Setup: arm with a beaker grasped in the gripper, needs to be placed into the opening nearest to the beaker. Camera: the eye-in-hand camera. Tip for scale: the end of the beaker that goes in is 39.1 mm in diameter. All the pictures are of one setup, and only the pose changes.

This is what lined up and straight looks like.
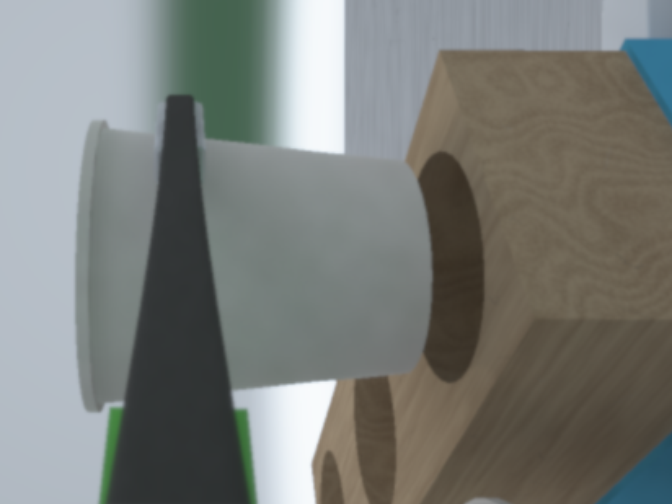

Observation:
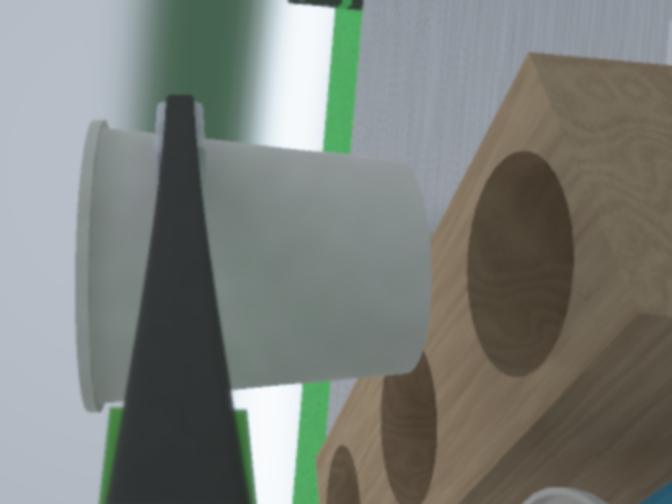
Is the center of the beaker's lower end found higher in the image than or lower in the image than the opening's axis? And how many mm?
lower, 2 mm
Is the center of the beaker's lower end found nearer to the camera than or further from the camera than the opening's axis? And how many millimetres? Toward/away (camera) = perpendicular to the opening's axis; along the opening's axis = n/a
nearer, 2 mm
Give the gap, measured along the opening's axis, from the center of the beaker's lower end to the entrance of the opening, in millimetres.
23 mm

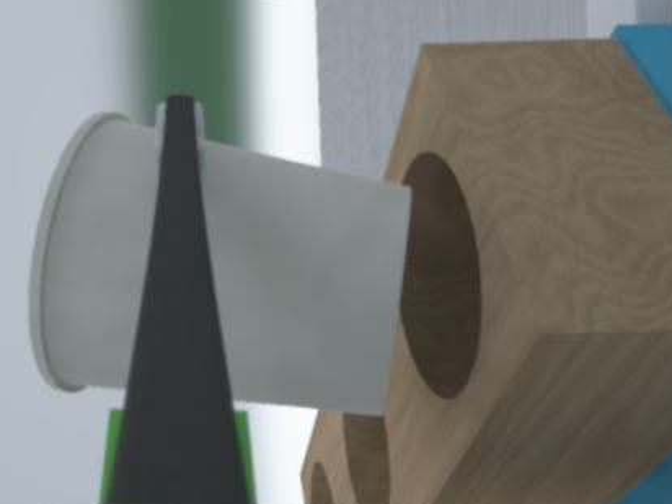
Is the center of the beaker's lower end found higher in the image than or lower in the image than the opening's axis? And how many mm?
lower, 4 mm
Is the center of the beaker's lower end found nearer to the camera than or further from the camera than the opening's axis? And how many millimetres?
0 mm
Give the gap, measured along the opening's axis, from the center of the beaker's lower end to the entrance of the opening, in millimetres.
7 mm

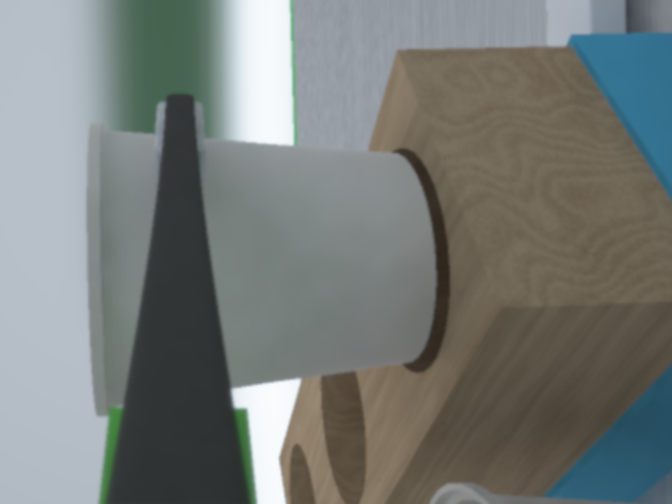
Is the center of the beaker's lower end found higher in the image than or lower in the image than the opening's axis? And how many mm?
higher, 1 mm
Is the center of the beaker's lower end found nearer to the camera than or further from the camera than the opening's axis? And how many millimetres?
nearer, 1 mm
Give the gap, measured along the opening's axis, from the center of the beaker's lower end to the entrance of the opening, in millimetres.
2 mm

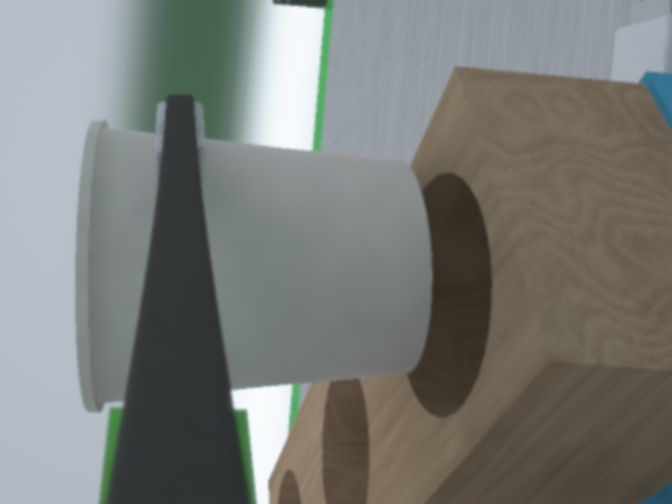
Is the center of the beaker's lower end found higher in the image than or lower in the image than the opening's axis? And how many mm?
higher, 4 mm
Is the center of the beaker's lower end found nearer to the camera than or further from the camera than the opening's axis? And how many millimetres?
further, 7 mm
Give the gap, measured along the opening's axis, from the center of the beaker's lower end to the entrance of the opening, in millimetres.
5 mm

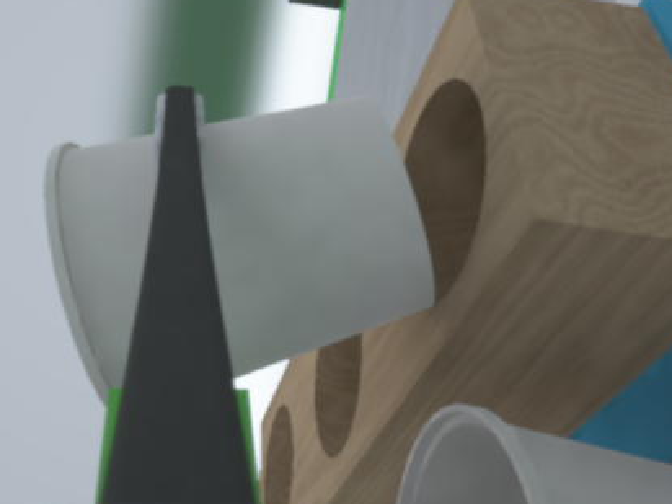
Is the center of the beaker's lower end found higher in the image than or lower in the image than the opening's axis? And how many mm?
lower, 2 mm
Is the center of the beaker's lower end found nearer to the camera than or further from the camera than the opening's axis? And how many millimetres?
nearer, 5 mm
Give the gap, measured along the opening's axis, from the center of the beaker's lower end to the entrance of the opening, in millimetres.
9 mm

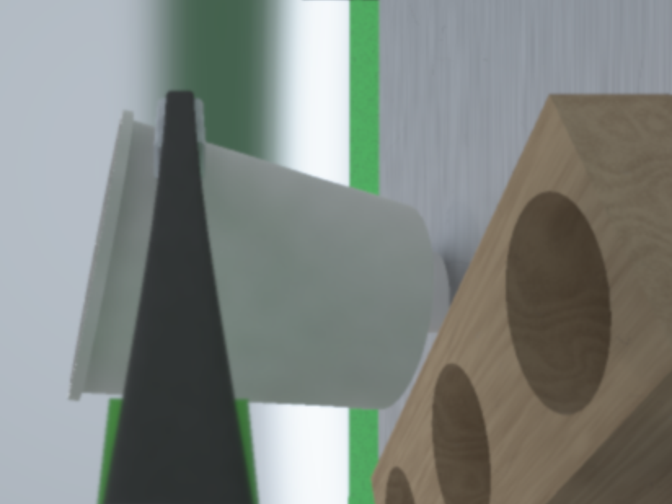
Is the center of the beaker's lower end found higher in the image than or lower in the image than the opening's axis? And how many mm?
lower, 1 mm
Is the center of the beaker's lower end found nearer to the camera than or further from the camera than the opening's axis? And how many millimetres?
nearer, 2 mm
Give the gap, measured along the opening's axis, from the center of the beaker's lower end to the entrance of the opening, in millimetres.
32 mm

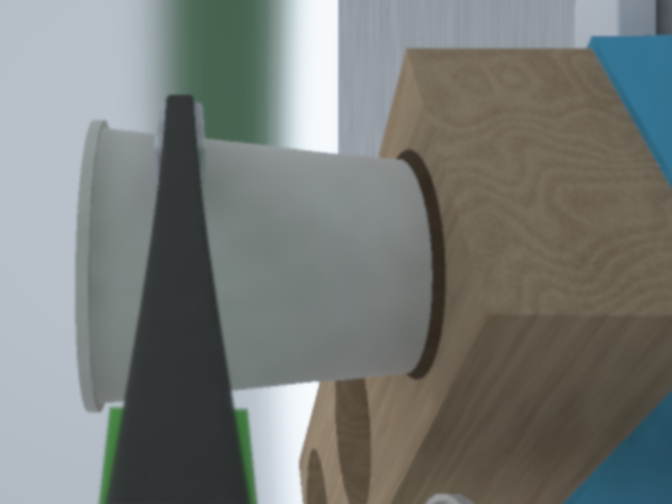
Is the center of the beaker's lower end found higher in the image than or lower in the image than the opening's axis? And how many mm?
0 mm
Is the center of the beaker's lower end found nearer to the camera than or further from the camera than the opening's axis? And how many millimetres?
nearer, 1 mm
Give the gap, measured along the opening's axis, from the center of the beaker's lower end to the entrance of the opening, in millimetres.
2 mm
